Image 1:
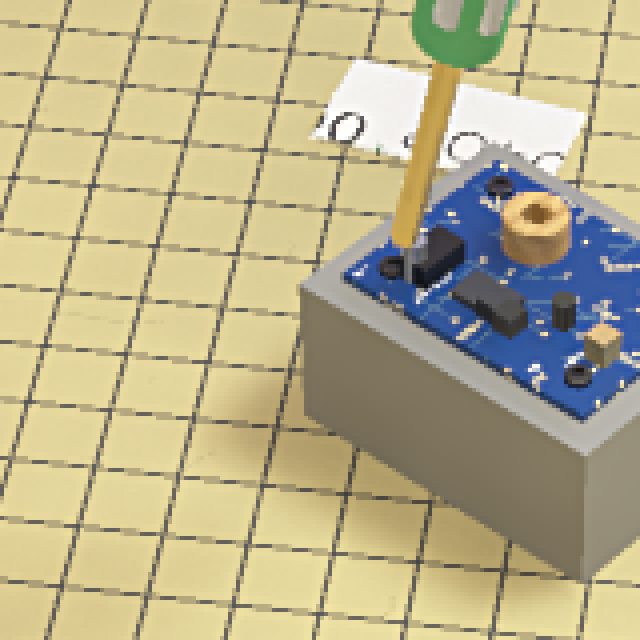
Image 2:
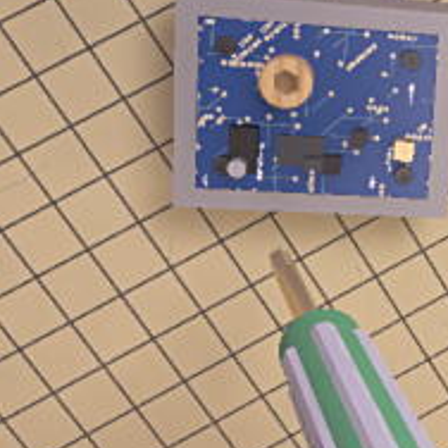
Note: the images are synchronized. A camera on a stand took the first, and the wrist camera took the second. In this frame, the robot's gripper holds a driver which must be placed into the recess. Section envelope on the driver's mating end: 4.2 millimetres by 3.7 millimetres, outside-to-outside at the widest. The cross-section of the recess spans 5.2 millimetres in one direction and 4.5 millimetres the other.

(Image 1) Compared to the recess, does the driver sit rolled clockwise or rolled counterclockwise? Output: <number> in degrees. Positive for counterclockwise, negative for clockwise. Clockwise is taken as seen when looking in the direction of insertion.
5
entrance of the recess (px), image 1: [535, 212]
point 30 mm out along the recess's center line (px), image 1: [538, 49]

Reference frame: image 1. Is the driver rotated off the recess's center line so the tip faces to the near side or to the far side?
far side

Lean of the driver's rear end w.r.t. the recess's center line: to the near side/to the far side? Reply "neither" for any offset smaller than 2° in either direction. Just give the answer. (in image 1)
near side
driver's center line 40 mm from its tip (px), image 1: [453, 48]
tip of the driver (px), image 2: [279, 257]
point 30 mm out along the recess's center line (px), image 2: [267, 112]

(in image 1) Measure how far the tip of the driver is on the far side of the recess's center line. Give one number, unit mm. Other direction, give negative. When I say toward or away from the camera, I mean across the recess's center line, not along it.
-25.1
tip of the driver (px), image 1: [403, 238]

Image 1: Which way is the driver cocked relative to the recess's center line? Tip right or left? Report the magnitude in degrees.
left, 11°

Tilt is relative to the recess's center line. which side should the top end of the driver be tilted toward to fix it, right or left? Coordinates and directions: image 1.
left
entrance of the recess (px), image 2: [285, 83]
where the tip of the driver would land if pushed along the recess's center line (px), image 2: [287, 233]
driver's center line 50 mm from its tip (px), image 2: [329, 364]
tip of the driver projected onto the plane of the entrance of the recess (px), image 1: [405, 320]

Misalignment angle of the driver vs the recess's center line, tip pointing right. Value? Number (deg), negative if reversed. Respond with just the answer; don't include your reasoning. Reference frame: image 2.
-14

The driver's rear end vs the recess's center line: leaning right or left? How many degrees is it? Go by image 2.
right, 14°
